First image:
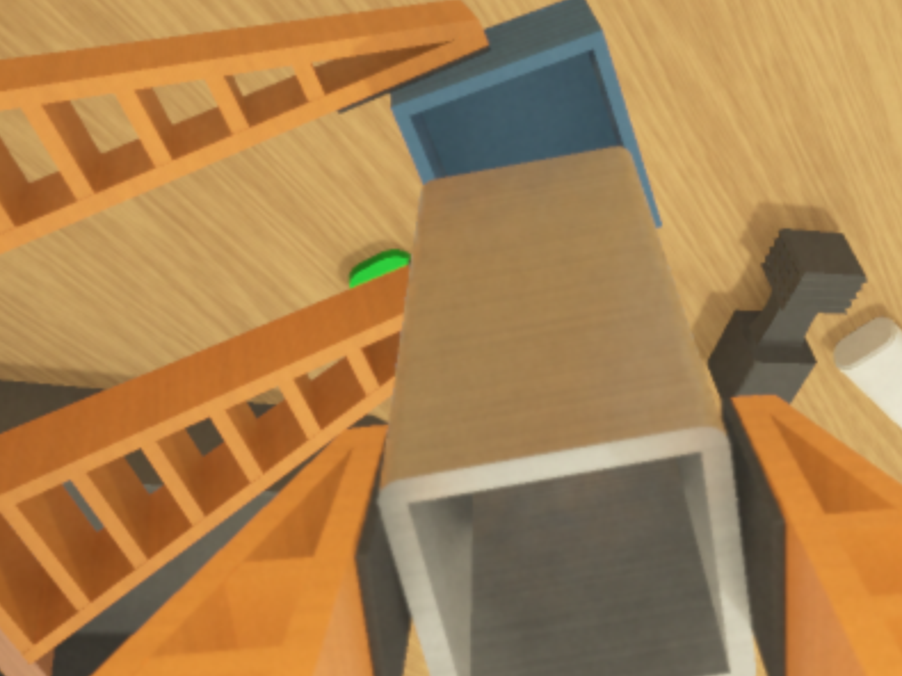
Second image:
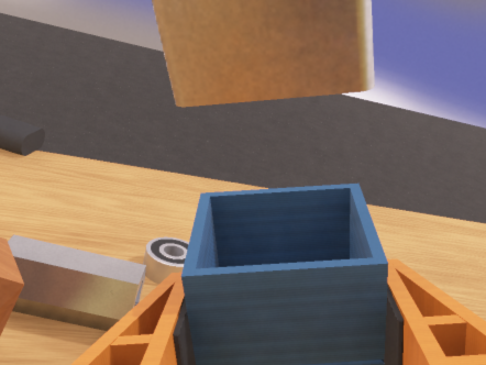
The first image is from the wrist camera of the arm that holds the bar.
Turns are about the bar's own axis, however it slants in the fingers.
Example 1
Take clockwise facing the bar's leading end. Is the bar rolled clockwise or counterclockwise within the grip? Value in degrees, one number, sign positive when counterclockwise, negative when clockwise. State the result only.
-6

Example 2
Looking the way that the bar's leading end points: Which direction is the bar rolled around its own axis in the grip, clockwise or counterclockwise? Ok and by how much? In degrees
counterclockwise, 6 degrees

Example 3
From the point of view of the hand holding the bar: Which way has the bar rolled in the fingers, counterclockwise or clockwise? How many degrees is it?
counterclockwise, 6 degrees
